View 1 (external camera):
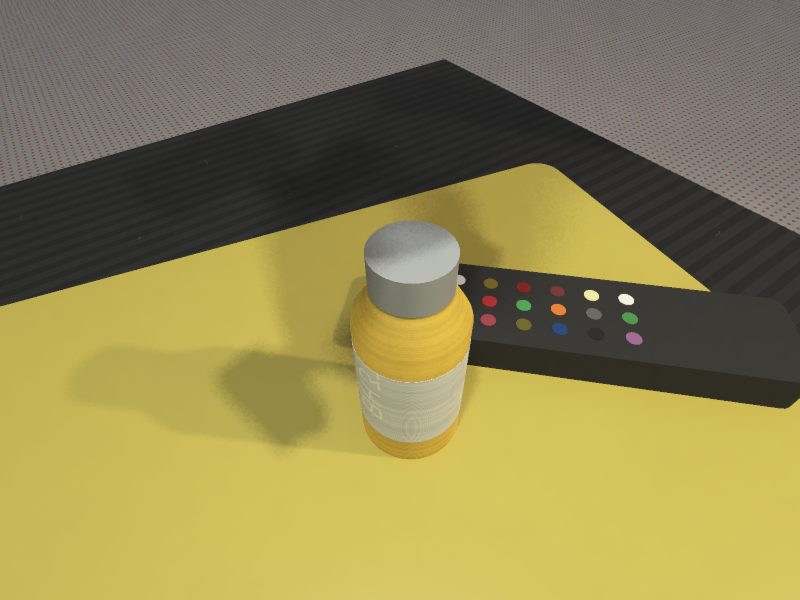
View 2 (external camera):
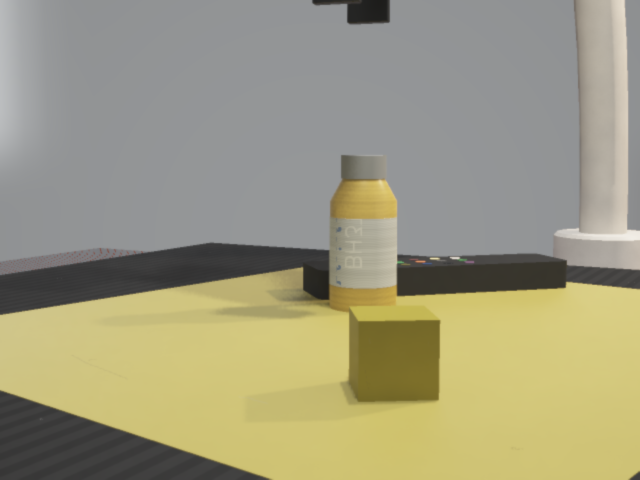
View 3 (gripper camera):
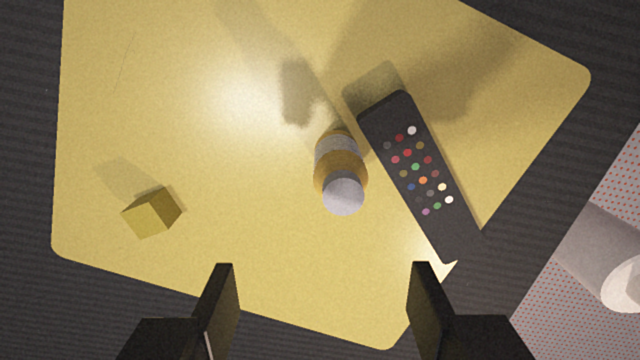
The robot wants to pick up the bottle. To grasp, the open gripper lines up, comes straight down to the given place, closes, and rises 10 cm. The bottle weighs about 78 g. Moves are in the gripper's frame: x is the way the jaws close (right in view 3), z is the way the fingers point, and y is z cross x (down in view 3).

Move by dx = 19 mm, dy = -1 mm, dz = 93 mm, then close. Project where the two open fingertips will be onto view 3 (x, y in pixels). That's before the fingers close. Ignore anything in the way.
(299, 185) and (399, 184)

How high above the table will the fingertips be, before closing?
85 mm

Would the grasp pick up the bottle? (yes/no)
yes

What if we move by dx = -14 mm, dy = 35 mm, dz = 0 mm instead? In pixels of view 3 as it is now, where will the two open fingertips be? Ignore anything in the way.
(217, 347) and (369, 345)

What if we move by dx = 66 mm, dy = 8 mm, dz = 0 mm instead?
(400, 300) and (567, 298)
